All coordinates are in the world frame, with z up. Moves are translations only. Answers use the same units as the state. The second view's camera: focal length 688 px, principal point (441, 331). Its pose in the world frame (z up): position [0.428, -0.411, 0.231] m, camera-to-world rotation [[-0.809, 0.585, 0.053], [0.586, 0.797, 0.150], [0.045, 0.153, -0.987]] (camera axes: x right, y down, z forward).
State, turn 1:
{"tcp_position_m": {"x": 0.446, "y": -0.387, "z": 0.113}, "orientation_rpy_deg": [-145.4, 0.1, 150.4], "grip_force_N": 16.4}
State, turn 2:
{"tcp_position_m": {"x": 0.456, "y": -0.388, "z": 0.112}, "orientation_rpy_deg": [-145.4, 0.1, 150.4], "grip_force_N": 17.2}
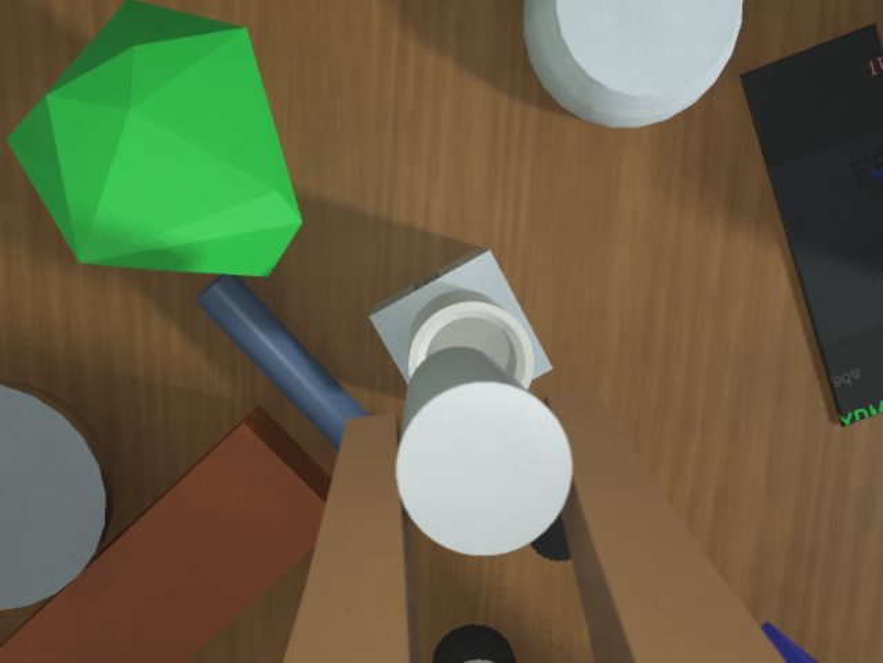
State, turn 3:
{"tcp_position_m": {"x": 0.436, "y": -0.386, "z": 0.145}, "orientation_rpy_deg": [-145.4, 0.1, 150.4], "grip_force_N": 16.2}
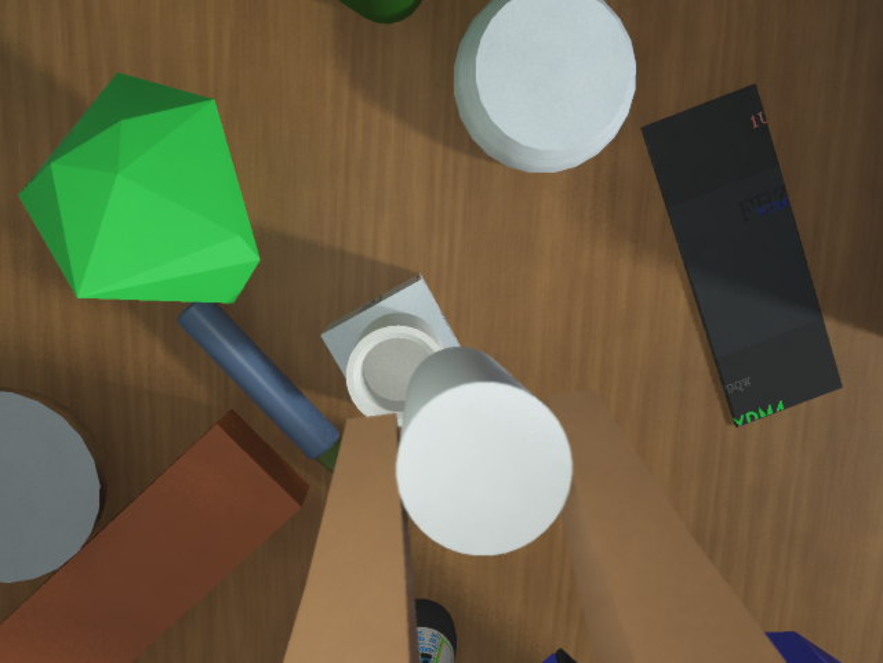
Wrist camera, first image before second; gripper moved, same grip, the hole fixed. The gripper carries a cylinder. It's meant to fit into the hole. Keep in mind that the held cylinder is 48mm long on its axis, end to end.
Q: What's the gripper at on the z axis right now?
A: 0.145
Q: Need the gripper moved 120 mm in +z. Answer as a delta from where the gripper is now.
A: {"x": 0.000, "y": 0.000, "z": 0.120}
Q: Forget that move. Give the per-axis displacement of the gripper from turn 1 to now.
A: {"x": -0.010, "y": 0.001, "z": 0.032}
